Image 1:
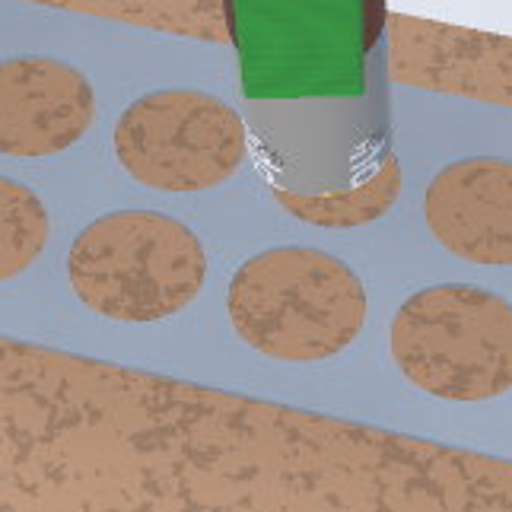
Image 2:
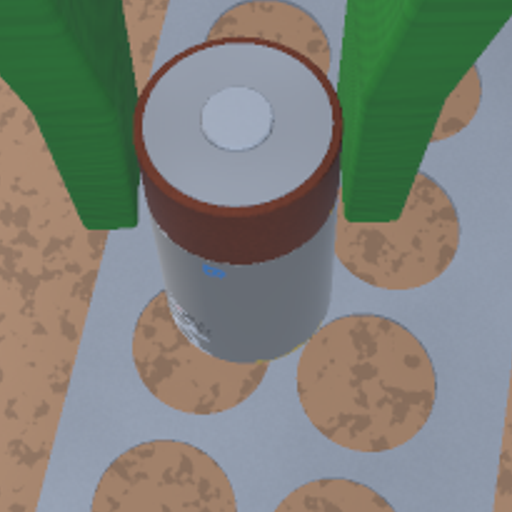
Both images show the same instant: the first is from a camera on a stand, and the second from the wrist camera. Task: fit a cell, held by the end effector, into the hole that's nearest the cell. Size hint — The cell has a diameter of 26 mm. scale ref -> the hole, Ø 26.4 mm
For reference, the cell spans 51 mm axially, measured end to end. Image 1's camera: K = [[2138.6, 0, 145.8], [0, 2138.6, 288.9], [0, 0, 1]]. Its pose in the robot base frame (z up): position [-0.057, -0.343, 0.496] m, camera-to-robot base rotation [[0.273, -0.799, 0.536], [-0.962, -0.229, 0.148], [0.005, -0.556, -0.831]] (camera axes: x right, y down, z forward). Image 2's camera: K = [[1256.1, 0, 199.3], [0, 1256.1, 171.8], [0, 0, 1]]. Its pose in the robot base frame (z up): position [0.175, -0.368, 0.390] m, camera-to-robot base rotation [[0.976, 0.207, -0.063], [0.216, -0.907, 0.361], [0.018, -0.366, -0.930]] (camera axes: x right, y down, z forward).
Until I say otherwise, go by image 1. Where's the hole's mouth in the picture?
(296, 301)

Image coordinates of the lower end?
(319, 135)

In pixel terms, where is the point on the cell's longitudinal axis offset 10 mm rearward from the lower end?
(315, 103)

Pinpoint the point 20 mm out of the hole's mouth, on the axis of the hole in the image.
(303, 241)

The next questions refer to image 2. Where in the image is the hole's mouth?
(201, 344)

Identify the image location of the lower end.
(248, 286)

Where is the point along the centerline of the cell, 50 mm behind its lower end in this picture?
(237, 121)

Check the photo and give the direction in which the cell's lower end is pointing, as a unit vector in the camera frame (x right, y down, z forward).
[0.06, 0.48, 0.87]

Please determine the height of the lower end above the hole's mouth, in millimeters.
43 mm

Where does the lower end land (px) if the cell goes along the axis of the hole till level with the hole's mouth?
(236, 350)

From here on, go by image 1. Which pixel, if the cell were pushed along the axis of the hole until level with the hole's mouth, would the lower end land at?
(303, 273)

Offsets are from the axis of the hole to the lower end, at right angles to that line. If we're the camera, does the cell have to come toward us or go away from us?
toward us

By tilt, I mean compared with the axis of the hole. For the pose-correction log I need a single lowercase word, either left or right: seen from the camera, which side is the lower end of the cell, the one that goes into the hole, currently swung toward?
right

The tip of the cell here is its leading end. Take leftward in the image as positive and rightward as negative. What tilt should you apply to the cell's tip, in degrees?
7.2°

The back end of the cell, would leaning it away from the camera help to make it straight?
Yes

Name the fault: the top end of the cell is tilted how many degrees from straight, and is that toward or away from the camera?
5.2 degrees toward the camera
